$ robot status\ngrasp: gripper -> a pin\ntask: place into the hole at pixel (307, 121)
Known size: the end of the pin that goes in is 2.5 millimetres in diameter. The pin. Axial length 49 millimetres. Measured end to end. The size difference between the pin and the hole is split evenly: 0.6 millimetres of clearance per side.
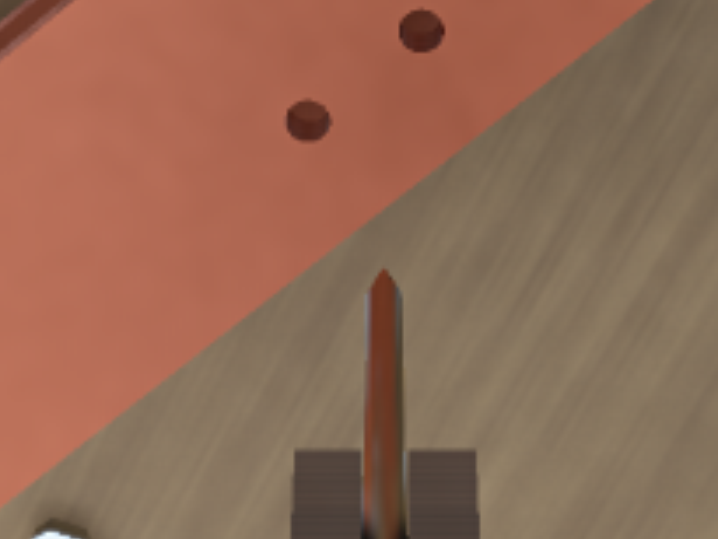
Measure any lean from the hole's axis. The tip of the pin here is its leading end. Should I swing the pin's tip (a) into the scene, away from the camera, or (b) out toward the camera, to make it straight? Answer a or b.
a

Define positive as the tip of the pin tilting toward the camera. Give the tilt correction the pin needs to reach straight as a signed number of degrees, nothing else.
-3.3

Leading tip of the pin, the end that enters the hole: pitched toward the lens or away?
Toward the lens

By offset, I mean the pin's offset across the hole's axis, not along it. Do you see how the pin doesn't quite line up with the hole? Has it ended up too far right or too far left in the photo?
It's ended up too far right.

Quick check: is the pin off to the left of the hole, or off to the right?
It's off to the right.

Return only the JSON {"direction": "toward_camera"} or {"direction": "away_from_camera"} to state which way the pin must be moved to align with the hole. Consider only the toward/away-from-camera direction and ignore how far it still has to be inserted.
{"direction": "toward_camera"}
